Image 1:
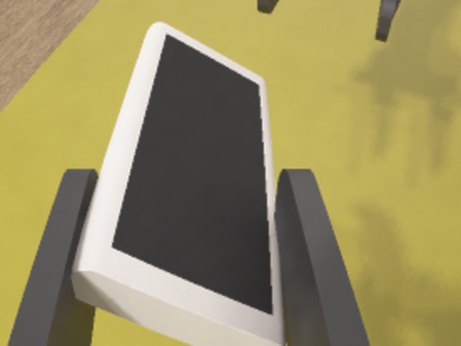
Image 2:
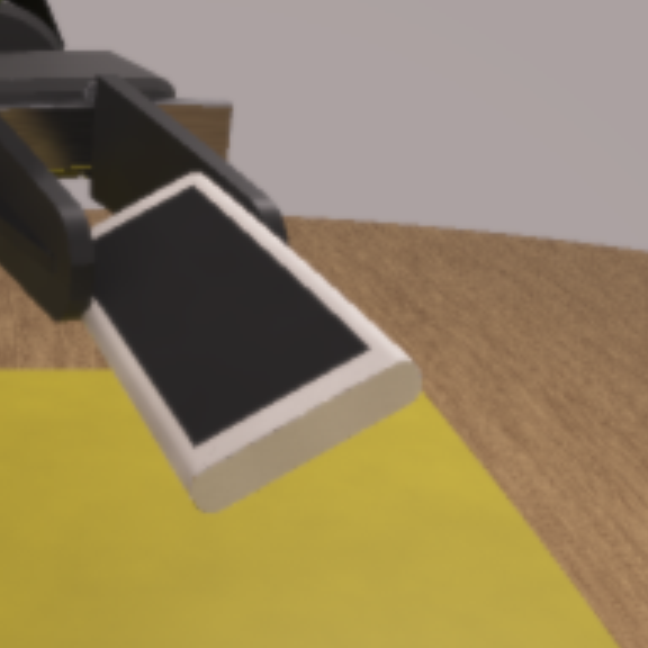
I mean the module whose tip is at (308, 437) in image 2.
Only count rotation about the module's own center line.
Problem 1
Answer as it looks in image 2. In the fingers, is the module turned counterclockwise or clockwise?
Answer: Counterclockwise
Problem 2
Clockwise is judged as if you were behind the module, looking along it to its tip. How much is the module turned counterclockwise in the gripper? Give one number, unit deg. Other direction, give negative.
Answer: -30
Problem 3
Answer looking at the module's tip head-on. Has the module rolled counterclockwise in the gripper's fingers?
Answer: Yes
